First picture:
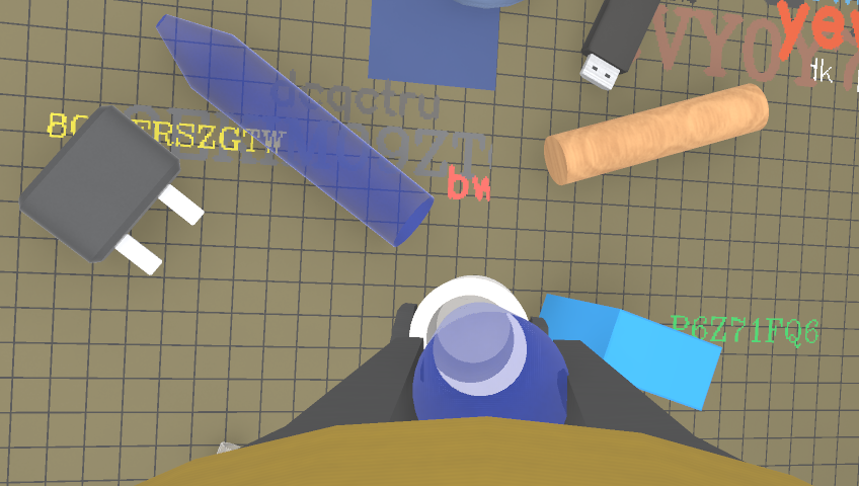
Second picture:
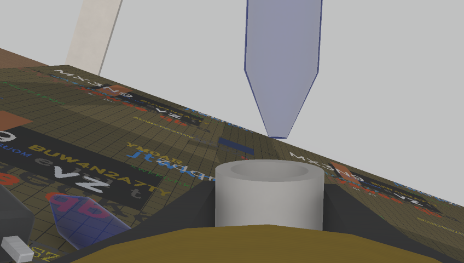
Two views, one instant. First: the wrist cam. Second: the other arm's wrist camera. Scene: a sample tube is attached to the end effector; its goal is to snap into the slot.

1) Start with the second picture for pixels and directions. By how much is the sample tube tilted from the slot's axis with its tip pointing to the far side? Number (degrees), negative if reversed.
-2
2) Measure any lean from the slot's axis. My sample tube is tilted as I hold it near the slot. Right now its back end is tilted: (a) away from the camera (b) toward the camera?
a
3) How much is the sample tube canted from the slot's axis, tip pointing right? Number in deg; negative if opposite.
-1
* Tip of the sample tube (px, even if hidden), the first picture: [478, 343]
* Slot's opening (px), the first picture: [470, 338]
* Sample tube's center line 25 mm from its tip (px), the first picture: [480, 349]
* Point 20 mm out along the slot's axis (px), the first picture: [468, 345]
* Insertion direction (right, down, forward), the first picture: [0.07, 0.02, 1.00]
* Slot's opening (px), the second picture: [269, 169]
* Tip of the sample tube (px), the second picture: [277, 137]
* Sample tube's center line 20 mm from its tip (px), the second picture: [280, 74]
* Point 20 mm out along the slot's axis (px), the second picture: [270, 107]
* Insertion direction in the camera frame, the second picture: [-0.01, 0.99, 0.13]
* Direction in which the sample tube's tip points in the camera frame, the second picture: [-0.04, 0.99, 0.10]
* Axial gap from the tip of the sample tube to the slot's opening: 10.4 mm
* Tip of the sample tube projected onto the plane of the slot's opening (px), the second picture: [277, 169]
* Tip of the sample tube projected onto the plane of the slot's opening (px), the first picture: [478, 340]
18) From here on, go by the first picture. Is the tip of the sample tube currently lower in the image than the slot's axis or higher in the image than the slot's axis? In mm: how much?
0.4 mm lower
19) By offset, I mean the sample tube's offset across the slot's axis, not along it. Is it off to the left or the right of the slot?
right
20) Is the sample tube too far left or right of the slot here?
right
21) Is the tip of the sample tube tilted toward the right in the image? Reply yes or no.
no
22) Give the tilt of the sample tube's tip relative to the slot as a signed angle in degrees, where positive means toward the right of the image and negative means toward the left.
-2°
